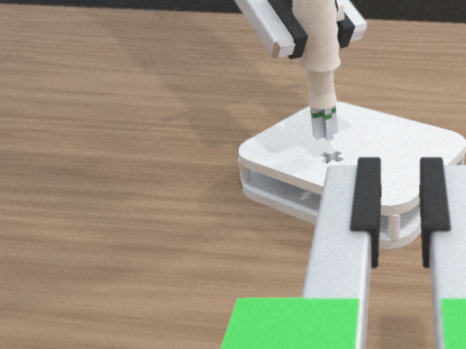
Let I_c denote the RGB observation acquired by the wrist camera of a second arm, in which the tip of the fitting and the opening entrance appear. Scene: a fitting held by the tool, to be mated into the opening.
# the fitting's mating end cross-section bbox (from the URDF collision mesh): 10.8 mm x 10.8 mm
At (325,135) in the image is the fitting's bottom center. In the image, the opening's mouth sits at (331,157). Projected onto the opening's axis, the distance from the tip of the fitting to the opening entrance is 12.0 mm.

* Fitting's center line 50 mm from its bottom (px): (316,30)
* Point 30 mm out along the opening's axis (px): (329,97)
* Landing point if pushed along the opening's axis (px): (326,158)
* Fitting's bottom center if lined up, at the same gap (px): (330,134)
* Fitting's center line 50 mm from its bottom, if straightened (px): (321,28)

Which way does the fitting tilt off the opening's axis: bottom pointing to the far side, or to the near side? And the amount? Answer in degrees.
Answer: Far side, 3.1 degrees

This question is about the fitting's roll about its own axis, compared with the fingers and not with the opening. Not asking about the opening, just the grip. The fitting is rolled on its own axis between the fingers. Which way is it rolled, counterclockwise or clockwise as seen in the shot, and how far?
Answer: Clockwise, 8.4°

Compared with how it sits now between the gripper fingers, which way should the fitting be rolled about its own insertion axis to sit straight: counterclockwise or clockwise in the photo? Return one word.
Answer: counterclockwise

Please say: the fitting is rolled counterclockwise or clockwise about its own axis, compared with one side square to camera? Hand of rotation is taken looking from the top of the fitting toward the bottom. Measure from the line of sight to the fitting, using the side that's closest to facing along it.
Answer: Counterclockwise

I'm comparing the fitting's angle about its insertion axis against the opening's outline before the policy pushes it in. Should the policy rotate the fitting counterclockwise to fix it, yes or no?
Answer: Yes.

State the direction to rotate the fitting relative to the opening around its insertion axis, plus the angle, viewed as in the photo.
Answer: counterclockwise, 28.8°

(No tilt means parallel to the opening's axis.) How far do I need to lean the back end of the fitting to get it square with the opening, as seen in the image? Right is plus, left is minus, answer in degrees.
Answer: 2.3°

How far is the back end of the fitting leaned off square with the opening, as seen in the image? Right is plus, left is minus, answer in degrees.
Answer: -2.3°
